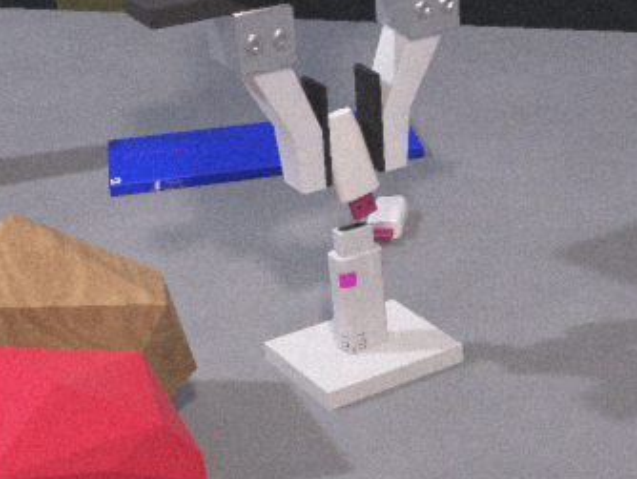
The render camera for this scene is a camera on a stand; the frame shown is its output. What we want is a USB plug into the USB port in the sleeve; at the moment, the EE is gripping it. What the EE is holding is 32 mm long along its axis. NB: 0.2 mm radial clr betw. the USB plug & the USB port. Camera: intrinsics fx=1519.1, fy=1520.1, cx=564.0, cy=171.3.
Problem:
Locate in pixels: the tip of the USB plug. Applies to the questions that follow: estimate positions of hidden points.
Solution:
[366, 214]
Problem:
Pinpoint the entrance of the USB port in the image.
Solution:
[352, 226]
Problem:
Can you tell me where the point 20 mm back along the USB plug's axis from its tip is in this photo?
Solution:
[344, 154]
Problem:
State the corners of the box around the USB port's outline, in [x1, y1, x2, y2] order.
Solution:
[339, 222, 365, 231]
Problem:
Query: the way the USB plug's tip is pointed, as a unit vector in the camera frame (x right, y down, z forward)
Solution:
[0.28, 0.91, 0.31]
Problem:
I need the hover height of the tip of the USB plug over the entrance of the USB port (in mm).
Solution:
4
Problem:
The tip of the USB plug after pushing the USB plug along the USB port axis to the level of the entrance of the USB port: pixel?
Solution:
[366, 225]
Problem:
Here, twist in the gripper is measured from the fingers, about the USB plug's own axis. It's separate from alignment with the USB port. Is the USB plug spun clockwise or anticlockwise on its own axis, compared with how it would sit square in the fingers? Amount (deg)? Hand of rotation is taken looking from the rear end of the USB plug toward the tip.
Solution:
Hard to tell from this view: somewhere between 13.0° clockwise and 20.0° anticlockwise. A closer look or another angle would help.
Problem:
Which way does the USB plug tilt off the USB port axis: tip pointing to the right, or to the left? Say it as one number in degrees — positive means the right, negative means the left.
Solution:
13.9
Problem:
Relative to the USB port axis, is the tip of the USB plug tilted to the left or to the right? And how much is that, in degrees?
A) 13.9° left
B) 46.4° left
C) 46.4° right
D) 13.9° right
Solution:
D
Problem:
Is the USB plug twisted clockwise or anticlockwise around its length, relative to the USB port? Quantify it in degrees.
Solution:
Hard to tell from this view: somewhere between 18.0° clockwise and 15.0° anticlockwise. A closer look or another angle would help.
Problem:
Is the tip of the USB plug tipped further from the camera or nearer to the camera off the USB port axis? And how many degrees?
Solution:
4.7° nearer
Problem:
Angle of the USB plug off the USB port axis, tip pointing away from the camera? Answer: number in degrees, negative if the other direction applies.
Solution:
-4.7
